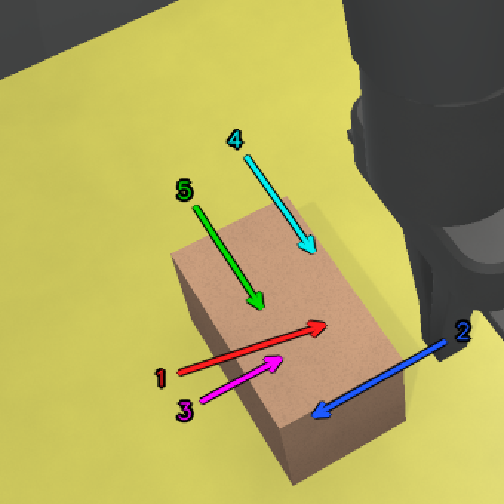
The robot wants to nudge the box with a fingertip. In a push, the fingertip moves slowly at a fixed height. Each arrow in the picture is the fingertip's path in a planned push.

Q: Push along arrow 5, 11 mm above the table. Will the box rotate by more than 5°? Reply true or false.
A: false
